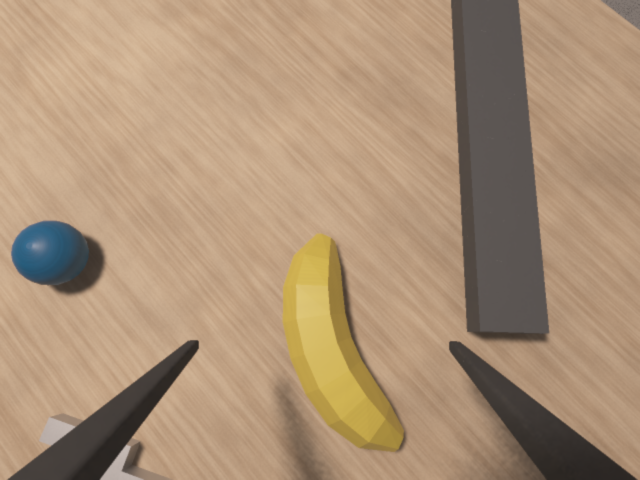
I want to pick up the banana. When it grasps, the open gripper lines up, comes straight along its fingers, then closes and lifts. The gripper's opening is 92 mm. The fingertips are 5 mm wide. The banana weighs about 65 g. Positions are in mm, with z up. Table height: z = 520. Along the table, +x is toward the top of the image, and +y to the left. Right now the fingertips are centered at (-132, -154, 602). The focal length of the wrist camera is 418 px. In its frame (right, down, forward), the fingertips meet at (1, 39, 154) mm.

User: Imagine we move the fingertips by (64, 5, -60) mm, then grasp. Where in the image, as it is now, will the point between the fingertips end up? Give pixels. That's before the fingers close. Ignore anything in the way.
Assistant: (315, 222)

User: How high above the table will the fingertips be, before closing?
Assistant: 22 mm

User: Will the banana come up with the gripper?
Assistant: No
